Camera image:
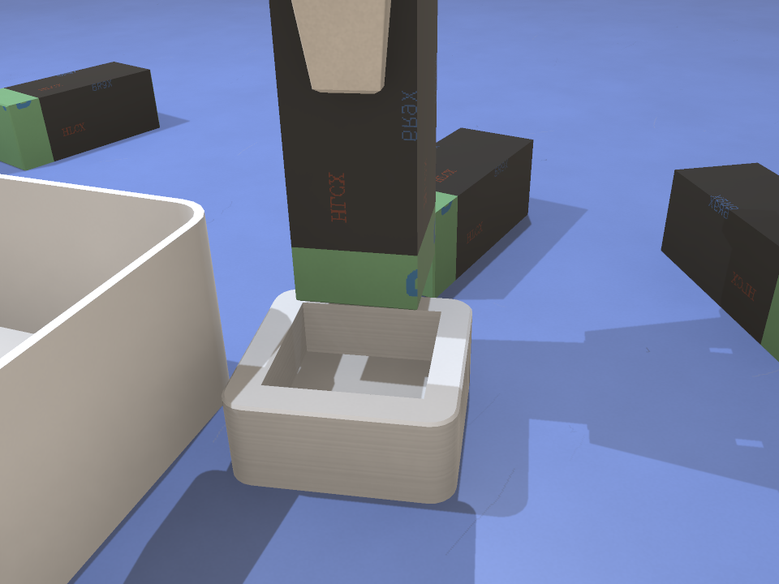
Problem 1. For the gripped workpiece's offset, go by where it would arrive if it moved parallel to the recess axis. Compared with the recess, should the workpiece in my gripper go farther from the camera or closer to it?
It should go closer to the camera.
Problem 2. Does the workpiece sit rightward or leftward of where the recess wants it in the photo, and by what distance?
Rightward, 4 mm
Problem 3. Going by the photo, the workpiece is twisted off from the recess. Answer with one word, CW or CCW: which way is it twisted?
CW
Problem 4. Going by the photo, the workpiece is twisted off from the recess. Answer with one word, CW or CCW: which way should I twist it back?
CCW
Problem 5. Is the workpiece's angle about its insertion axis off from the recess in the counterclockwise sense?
No.
